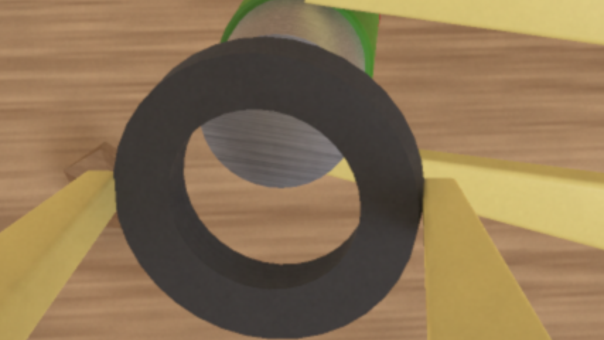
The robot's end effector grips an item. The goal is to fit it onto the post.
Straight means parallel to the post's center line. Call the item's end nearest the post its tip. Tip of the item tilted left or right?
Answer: Right

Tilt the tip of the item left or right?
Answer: Left

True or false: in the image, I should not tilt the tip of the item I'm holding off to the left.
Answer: False

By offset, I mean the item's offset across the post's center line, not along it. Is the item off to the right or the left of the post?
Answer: It's off to the right.

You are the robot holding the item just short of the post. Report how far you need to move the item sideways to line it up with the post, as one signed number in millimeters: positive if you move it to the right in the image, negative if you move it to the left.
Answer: -2.4 mm

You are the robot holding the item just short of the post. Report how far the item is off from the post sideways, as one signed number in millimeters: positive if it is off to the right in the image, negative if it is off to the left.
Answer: +2.4 mm

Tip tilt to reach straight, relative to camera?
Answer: 7° away from the camera.

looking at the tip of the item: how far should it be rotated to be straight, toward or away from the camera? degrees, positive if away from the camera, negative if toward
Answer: +7°

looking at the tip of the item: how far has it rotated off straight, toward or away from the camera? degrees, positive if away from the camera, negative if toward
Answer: -7°

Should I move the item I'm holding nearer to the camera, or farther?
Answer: I should move it nearer.

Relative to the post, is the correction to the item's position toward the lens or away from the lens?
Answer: Toward the lens

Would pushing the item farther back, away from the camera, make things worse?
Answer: Yes
